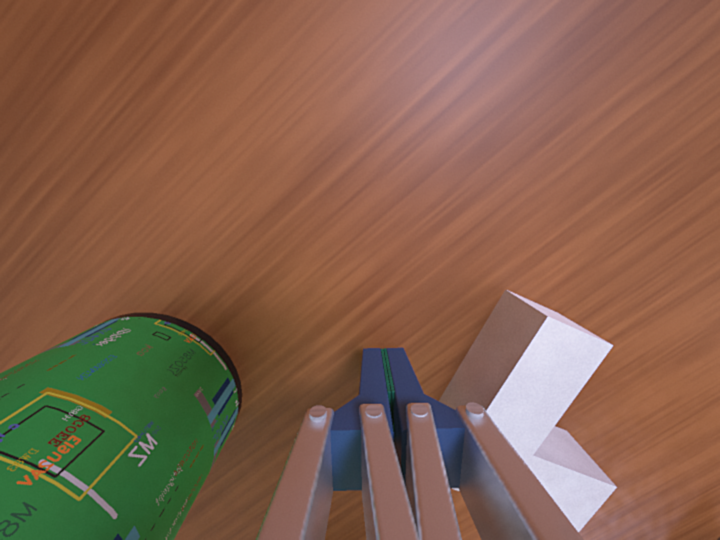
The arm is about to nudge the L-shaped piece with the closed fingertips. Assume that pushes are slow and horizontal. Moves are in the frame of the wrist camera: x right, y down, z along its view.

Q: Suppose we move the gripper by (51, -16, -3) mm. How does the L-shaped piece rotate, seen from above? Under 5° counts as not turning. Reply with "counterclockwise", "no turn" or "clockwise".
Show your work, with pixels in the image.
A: The push goes from (383, 370) to (512, 334).
In the image, it goes mostly right.
The center of mass is at (513, 418). Projected to the push's height, it's at (507, 409).
The push's line passes above the center of mass.
Pushing right, above the center of mass, turns it clockwise.
Answer: clockwise

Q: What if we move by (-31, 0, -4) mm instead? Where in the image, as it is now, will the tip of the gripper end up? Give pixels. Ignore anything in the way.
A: (304, 373)

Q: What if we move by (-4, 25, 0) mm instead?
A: (373, 432)

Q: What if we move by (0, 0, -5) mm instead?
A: (384, 373)

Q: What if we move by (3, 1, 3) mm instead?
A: (391, 370)
